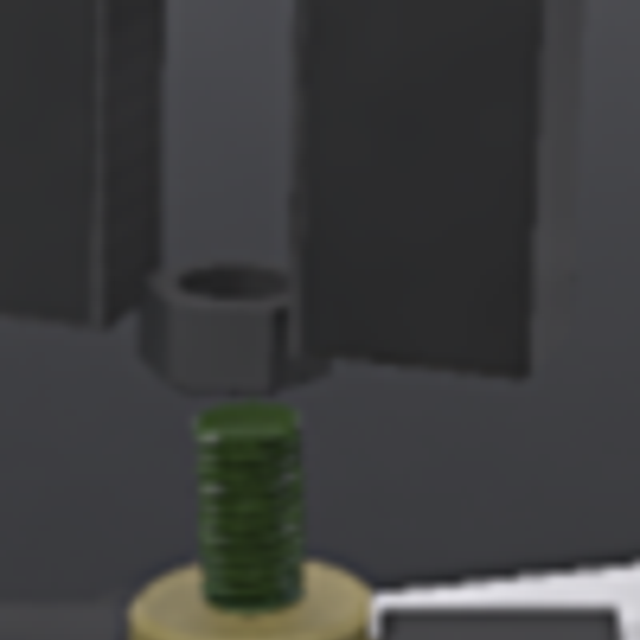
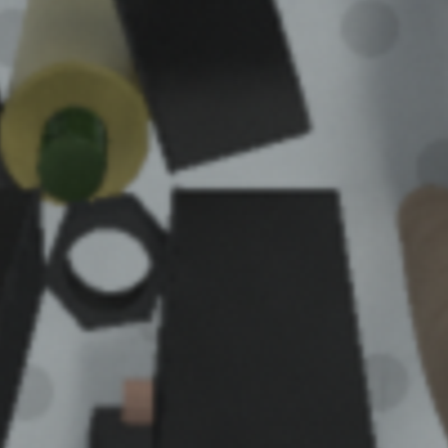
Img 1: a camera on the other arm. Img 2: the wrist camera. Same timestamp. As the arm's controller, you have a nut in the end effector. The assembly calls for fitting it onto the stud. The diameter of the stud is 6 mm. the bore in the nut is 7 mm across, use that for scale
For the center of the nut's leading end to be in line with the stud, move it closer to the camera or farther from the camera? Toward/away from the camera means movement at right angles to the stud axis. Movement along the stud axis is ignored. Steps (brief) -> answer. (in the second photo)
The second photo: leading end at x=110, y=250, stud at x=71, y=171
The first photo: leading end at x=235, y=369, stud at x=248, y=416
Let g be the gap along the axis, d the offset away from the second photo's camera, and s the offset to the right in the second photo
s ≈ 3.7 mm
In the second photo it looks 6.3 mm out along the axis: 0.29 g + 0.96 d - 0.03 s = 6.3
In the first photo it looks 2.7 mm out along the axis: 0.95 g + 0.28 d + 0.13 s = 2.7
Solving: g = 0.4 mm, d = 6.6 mm
So: closer

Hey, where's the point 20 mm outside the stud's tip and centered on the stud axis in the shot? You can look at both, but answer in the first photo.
x=238, y=55

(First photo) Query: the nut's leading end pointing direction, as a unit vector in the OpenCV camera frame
[-0.03, 0.97, 0.23]

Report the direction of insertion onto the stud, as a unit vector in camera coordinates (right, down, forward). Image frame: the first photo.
[0.01, 0.98, 0.22]

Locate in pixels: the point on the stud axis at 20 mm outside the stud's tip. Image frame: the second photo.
x=63, y=248

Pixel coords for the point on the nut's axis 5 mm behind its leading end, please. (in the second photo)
x=107, y=270

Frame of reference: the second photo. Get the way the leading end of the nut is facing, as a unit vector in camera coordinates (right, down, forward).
[0.02, -0.15, 0.99]

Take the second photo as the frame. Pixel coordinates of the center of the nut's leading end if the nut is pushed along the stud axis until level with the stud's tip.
x=110, y=249

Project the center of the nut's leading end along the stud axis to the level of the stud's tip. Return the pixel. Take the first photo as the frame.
x=235, y=376

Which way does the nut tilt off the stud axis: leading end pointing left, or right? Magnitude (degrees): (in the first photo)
left, 2°

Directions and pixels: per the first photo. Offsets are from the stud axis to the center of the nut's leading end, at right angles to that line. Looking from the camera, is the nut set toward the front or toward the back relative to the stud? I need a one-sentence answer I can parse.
It is set toward the back.

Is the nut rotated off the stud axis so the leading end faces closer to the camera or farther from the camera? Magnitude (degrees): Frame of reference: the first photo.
farther, 1°
